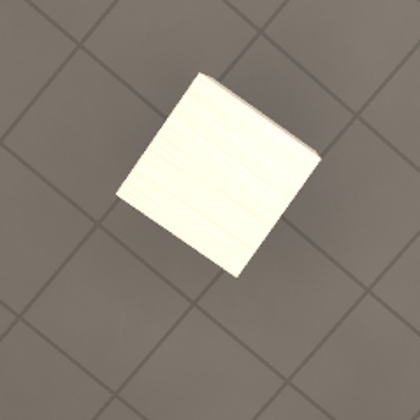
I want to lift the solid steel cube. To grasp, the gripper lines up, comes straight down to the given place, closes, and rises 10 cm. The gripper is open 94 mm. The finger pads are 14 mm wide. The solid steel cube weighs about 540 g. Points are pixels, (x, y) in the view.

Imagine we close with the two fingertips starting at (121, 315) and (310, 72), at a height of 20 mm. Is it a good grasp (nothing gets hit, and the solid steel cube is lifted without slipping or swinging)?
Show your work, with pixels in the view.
Way in: clear.
The fingers overlap it by 21 mm from their tips.
Width at the pads: 40 mm
Once gripped, the pads press on it head-on.
Weight: about 540 g
Center of mass: (223, 170), 2 mm horizontally from the middle of where it's gripped
The pads can hold that.
Answer: Yes.
